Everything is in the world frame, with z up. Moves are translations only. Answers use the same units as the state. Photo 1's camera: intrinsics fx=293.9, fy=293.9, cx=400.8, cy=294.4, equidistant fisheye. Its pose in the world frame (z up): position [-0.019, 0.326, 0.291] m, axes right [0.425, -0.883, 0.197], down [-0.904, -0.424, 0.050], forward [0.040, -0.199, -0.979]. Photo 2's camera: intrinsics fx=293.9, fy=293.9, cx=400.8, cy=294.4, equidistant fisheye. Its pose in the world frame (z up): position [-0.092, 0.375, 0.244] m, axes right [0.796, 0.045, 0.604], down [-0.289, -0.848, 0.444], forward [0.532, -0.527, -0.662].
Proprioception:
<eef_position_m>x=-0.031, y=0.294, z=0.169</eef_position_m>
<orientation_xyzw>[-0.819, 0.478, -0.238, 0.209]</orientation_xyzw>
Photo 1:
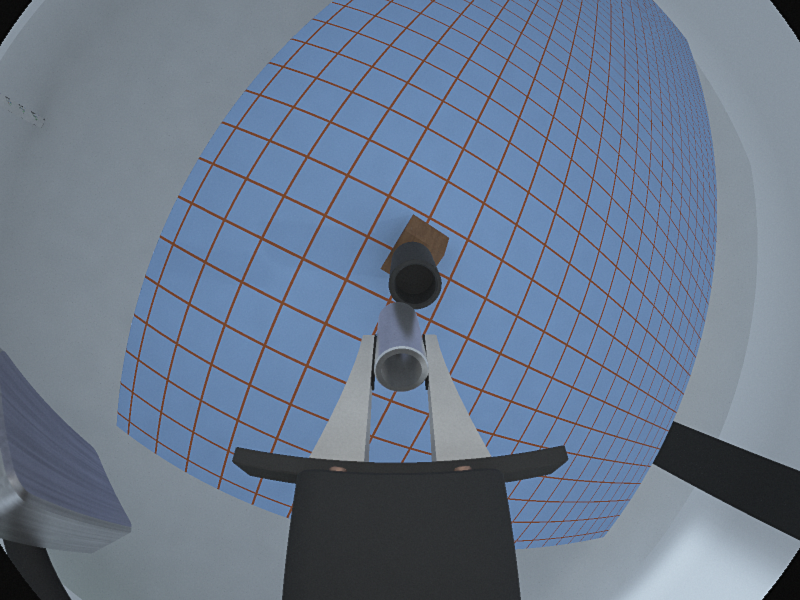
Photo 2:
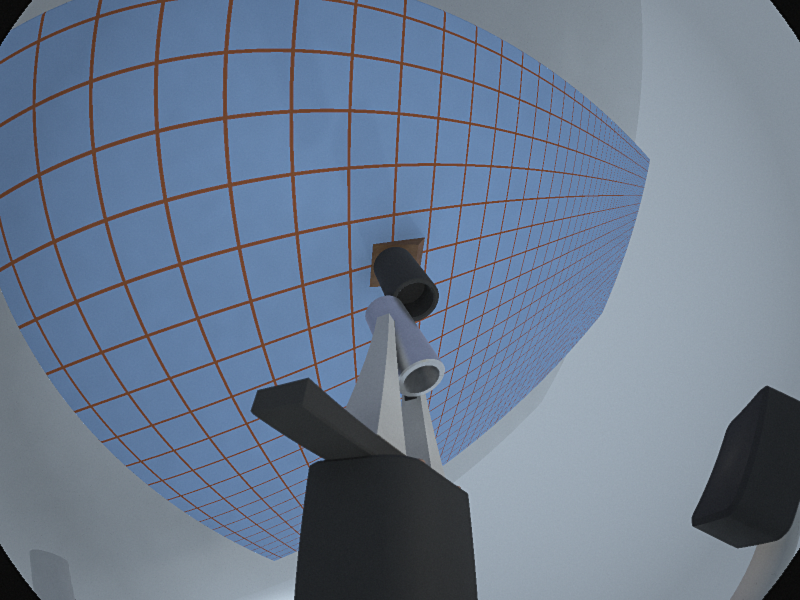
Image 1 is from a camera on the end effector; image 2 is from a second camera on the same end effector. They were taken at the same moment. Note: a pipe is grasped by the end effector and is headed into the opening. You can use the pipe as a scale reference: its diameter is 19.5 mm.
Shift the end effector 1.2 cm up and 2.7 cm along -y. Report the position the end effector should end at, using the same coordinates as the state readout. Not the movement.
x=-0.031, y=0.267, z=0.181
